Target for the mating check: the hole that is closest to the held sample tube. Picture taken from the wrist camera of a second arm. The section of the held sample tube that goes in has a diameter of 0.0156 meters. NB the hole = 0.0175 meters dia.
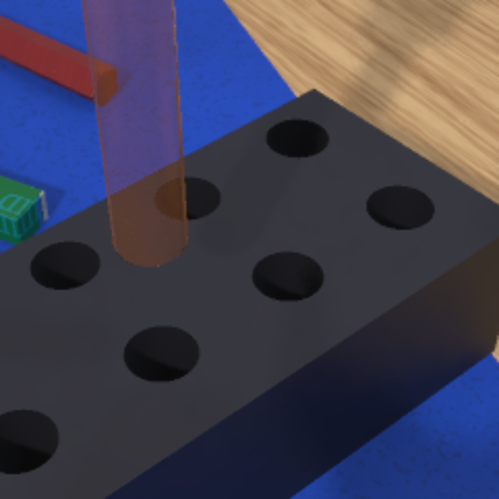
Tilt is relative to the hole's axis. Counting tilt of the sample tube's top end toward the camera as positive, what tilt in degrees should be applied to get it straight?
-4°
